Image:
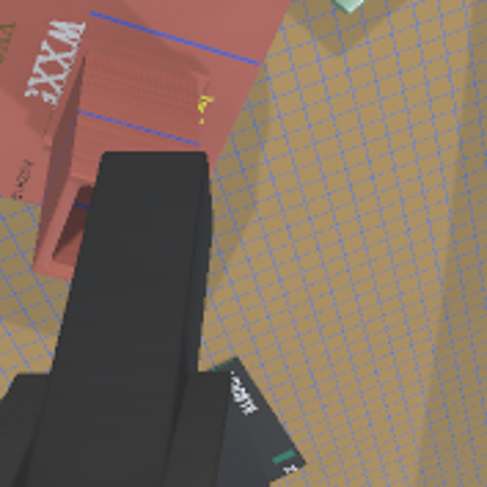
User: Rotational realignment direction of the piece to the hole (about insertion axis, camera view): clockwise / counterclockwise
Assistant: clockwise
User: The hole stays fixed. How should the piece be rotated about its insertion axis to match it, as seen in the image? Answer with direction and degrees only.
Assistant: clockwise 24 degrees
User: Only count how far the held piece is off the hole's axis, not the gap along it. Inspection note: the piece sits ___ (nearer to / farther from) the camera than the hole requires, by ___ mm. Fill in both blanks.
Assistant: Nearer to, 16.3 mm
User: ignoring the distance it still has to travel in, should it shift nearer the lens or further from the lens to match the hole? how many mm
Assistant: further from the lens, 16.3 mm
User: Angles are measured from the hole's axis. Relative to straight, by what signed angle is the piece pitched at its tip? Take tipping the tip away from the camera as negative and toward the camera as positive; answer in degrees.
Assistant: +6°
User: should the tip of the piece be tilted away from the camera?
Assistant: yes
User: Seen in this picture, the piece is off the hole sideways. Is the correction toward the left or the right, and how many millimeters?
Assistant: Toward the left, 7.7 mm
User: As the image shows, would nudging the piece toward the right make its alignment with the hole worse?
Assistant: Yes
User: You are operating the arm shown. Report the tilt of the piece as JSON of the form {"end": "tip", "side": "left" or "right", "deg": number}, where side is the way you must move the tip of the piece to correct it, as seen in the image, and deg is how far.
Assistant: {"end": "tip", "side": "left", "deg": 6}
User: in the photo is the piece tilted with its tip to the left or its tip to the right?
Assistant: right
